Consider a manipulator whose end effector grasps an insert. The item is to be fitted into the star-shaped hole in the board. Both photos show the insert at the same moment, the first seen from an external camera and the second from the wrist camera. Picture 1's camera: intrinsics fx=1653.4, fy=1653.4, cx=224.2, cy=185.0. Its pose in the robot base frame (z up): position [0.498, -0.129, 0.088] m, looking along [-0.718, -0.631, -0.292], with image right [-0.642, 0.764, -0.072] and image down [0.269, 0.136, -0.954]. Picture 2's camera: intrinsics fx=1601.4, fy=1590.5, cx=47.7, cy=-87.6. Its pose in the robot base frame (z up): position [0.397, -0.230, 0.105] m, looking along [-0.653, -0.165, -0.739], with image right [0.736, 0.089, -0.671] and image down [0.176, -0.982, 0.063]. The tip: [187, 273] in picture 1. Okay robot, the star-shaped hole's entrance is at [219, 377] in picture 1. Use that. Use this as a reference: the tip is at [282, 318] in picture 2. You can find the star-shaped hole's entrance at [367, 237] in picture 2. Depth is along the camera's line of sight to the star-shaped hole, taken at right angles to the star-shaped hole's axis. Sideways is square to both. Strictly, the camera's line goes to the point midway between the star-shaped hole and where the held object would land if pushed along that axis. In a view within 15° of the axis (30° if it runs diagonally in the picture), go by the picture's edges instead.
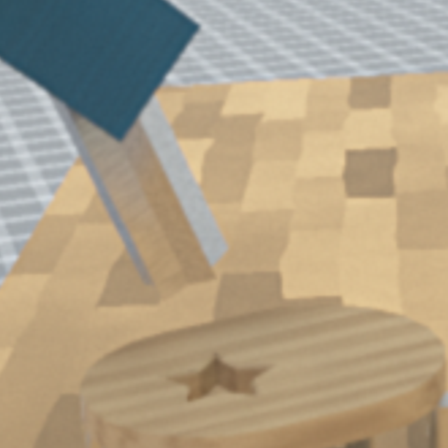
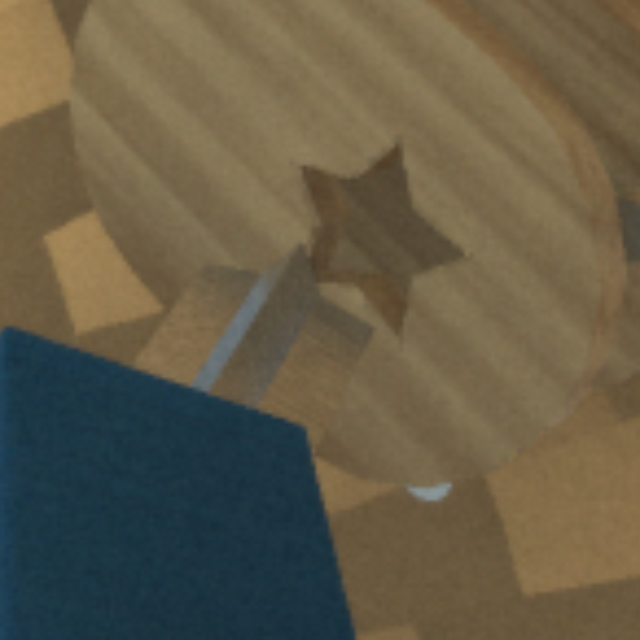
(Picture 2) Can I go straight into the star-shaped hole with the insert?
No. Swing the insert's back end 19 degrees up in the image and 8 degrees away from the camera, pivoting on its tip. Move the insert 3 mm up in the image and 2 mm away from the camera. Then slide it straight in.

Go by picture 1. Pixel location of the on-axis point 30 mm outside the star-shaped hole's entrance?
[203, 177]

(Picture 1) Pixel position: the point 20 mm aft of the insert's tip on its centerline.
[128, 152]

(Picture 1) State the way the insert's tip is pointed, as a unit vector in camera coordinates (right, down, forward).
[0.39, 0.84, 0.39]

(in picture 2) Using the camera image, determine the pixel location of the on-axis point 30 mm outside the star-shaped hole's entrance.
[135, 331]

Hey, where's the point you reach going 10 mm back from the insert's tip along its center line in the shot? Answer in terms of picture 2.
[239, 392]

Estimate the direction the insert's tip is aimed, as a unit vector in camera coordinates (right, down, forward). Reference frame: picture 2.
[0.42, -0.28, 0.86]

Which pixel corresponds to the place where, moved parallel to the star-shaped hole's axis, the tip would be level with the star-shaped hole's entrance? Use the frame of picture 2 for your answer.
[399, 266]

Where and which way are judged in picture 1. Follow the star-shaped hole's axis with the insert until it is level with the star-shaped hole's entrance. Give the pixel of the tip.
[196, 383]

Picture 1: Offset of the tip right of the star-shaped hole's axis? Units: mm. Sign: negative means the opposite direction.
-3

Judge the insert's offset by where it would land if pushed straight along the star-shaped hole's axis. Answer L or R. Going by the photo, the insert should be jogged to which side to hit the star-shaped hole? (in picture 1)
R
